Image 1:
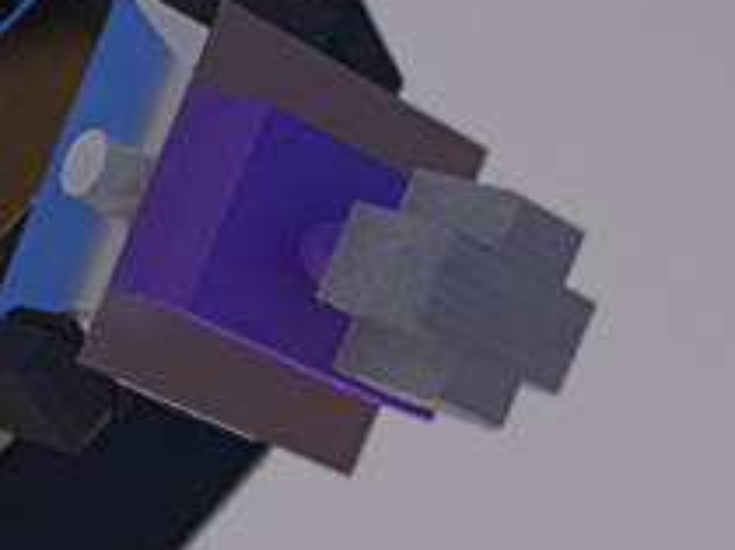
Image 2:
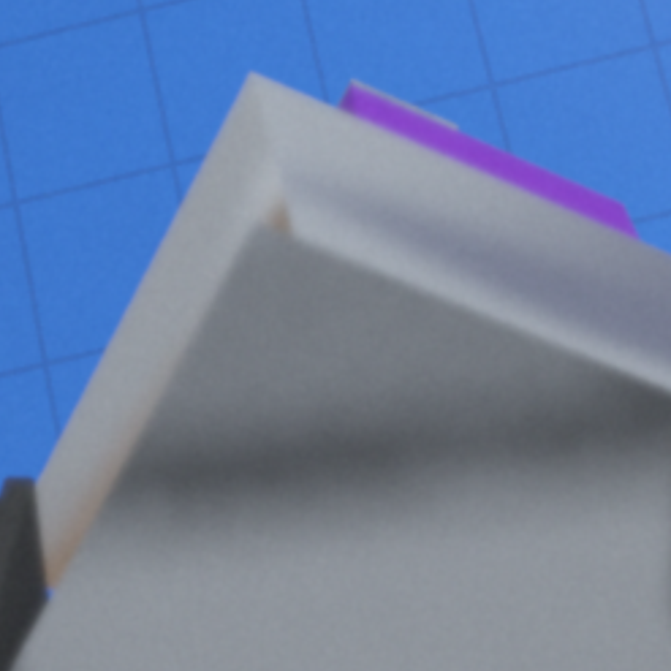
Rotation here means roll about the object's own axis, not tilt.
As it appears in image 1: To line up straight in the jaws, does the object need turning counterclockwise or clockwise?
Clockwise

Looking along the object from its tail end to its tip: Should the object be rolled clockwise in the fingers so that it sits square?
No

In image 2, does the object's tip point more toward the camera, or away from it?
Away

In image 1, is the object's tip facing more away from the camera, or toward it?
Toward
